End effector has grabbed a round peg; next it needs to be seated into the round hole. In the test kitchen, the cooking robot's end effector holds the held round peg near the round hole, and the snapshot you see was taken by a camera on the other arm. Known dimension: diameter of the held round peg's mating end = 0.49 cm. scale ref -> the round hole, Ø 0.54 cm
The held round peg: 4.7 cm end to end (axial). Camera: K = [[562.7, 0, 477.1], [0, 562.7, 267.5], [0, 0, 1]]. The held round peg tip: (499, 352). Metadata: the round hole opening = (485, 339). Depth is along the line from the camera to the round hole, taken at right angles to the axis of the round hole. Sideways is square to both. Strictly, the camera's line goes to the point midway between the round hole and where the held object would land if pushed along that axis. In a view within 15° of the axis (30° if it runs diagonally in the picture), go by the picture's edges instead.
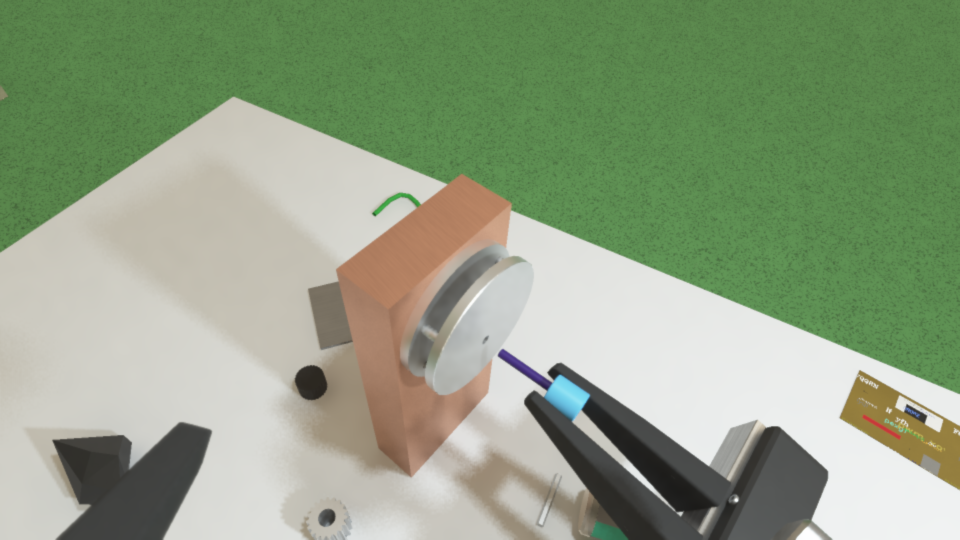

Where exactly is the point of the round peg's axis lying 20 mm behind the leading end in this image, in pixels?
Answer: (533, 375)
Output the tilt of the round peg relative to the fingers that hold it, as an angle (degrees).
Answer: 14
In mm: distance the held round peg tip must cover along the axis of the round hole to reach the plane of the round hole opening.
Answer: 9 mm
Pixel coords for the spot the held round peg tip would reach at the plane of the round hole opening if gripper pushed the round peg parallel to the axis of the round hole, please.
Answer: (485, 341)
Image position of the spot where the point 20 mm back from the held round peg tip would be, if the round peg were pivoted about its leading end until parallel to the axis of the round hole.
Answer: (532, 375)
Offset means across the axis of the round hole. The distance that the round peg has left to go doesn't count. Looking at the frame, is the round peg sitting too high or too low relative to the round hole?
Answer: Too low
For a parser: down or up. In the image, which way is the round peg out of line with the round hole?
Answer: down
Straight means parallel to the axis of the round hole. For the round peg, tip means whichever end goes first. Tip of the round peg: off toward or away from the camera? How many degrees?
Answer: Toward, 5°
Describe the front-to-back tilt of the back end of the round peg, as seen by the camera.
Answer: Leaning away from the camera
